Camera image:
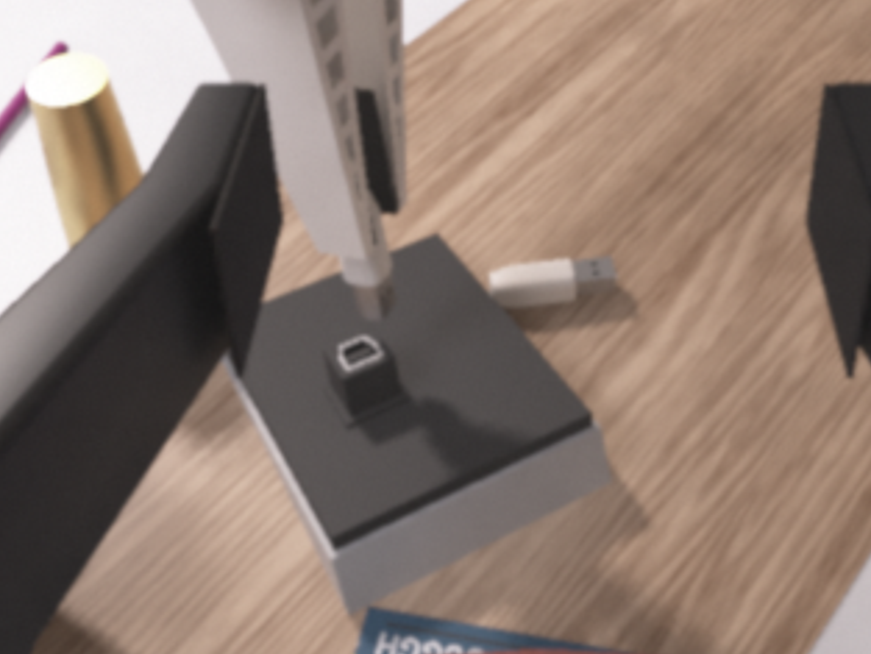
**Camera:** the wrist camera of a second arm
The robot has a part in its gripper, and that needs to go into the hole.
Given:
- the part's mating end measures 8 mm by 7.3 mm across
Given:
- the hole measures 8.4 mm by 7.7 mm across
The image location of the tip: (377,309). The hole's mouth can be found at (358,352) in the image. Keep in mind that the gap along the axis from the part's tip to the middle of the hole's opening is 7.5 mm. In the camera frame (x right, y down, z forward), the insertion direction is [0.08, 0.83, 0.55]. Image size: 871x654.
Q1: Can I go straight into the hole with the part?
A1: No. Twist the part 40° clockwise, as seen from its rear end. Shift the part 6.6 mm left and 5.5 mm closer to the camera. Then slide it straight in.

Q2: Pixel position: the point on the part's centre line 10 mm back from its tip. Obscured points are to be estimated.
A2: (370,279)

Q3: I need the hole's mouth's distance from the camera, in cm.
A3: 33.7 cm

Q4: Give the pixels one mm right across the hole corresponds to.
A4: 4.1

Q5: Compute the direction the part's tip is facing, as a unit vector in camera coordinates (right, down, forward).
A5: [0.10, 0.82, 0.57]

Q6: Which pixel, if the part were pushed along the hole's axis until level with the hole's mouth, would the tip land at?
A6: (381,332)

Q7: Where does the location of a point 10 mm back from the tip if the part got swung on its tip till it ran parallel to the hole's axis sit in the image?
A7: (371,278)
